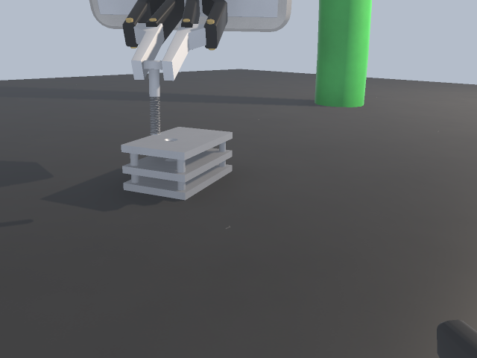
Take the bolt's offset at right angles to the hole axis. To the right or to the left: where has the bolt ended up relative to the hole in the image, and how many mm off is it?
To the left, 9.4 mm
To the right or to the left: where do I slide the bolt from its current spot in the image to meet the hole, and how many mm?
To the right, 9.4 mm
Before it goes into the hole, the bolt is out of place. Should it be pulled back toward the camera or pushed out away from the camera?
Pushed out
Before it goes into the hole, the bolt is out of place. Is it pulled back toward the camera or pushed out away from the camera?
Pulled back
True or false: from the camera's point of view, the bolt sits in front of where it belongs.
True
